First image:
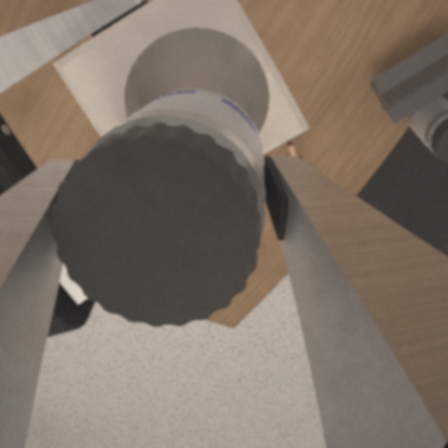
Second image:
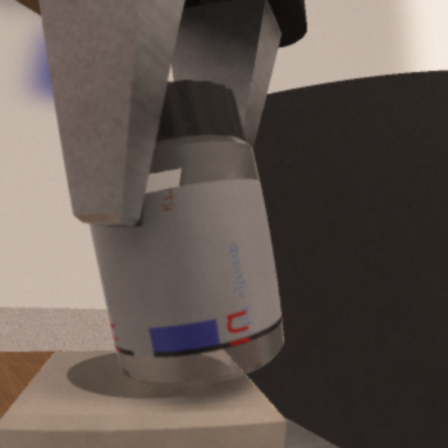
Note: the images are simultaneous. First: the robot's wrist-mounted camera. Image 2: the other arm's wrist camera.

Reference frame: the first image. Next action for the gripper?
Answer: Swing the gripped container's back end 6.6 degrees right and 7.2 degrees to the far side, pivoting on its leading end. Shift the gripped container 16.0 mm to the near side. Then push it straight in.

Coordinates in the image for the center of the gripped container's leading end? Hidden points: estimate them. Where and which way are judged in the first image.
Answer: (194, 155)

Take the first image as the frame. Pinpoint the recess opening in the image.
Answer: (196, 100)

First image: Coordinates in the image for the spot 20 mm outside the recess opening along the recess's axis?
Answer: (195, 120)

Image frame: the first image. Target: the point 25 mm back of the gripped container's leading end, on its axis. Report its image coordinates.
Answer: (182, 179)

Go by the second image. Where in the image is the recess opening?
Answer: (148, 369)

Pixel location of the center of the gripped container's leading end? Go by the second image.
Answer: (202, 357)

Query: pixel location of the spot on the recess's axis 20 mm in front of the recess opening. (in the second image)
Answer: (147, 297)

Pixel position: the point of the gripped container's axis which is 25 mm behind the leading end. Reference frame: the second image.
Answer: (185, 259)

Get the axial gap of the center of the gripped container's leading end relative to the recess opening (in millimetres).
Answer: 5.3

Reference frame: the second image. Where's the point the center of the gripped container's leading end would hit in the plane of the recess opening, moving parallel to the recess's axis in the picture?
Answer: (202, 377)

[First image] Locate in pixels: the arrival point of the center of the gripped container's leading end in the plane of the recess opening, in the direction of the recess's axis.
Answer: (194, 148)

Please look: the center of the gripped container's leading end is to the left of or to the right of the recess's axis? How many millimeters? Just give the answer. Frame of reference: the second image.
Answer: 14.2 mm right

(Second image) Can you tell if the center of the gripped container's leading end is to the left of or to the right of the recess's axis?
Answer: Right
